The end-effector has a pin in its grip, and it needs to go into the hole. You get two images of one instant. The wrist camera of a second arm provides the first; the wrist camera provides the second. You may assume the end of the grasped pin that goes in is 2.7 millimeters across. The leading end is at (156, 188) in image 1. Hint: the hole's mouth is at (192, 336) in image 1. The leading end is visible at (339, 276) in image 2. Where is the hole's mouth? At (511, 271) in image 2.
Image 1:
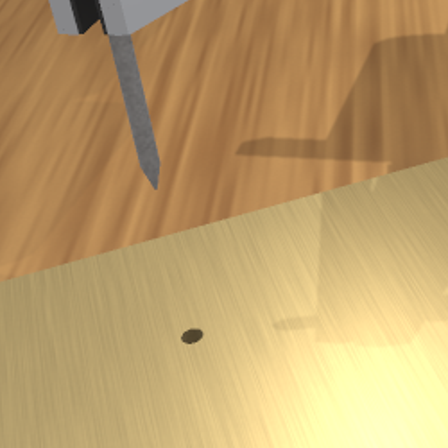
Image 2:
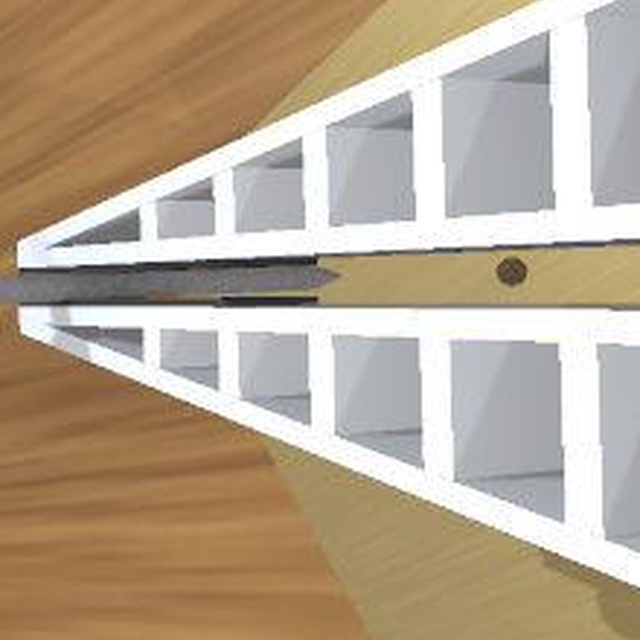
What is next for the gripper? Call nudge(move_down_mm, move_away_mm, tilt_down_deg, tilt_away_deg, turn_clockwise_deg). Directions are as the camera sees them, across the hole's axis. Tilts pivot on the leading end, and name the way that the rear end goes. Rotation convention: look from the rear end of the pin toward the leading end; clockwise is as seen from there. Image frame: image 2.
nudge(0.0, 0.2, -1, 0, 0)
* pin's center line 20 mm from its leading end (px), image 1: (125, 61)
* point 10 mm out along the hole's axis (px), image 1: (179, 285)
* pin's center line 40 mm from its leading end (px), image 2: (33, 288)
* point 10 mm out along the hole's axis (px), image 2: (451, 273)
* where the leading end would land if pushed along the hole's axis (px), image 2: (513, 271)
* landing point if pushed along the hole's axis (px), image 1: (192, 335)
